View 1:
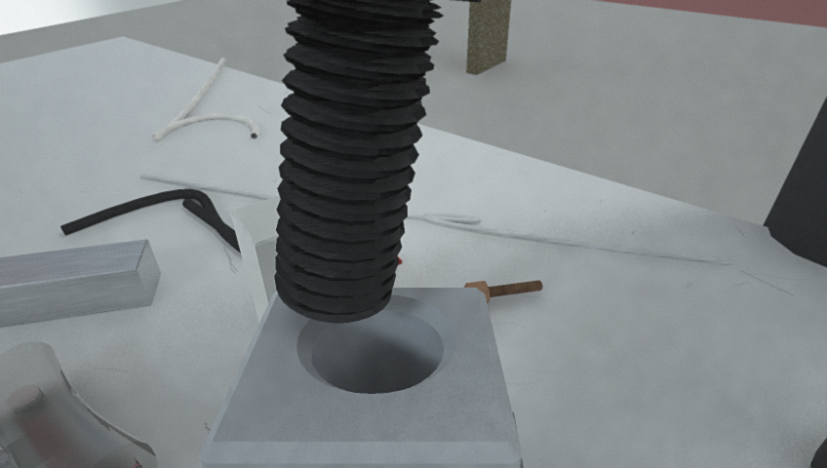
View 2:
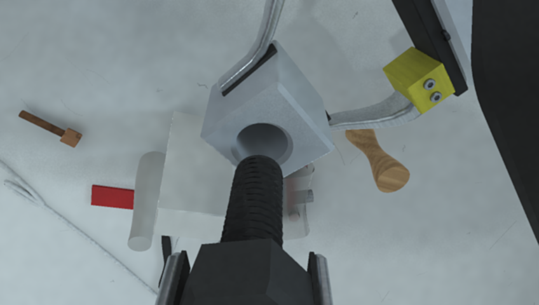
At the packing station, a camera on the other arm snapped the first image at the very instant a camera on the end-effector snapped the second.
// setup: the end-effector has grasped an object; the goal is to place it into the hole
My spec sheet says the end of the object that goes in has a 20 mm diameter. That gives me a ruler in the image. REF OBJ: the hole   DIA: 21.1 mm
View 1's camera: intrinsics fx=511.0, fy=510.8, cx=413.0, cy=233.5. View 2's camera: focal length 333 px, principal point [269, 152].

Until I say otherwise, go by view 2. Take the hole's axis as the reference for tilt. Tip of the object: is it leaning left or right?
Right.
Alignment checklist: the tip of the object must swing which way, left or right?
left
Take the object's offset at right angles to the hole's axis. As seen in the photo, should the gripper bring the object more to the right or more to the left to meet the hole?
It should bring it more to the right.
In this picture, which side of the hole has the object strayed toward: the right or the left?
It has strayed toward the left.
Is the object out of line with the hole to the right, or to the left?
left
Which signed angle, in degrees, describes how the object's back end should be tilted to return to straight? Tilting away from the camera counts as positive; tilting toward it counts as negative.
+10°
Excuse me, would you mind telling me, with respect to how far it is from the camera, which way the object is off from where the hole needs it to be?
Too far from the camera
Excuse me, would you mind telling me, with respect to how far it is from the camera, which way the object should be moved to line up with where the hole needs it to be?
Nearer the camera
